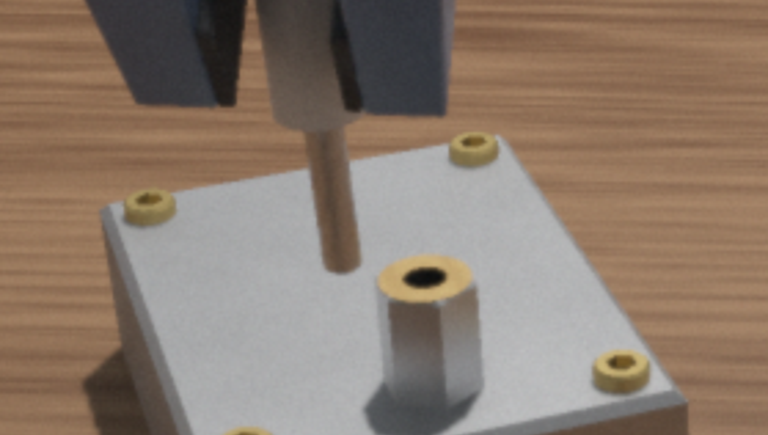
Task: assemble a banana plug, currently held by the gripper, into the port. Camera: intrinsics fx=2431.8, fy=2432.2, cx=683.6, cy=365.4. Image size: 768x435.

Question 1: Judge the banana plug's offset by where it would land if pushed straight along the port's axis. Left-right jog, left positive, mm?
-8.2 mm

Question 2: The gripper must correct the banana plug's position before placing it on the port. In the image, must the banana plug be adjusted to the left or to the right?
To the right

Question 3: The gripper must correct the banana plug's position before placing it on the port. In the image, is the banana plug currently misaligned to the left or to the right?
To the left

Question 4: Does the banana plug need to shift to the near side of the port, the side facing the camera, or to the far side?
far

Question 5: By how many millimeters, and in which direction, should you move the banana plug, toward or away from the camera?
4.2 mm away from the camera

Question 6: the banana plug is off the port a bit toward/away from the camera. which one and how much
toward, 4.2 mm

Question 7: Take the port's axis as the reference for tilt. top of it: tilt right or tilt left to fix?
right

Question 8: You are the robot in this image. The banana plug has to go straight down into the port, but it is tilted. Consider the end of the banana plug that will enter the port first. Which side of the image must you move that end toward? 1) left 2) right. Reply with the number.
1

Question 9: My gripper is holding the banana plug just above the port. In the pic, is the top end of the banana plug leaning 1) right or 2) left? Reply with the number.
2
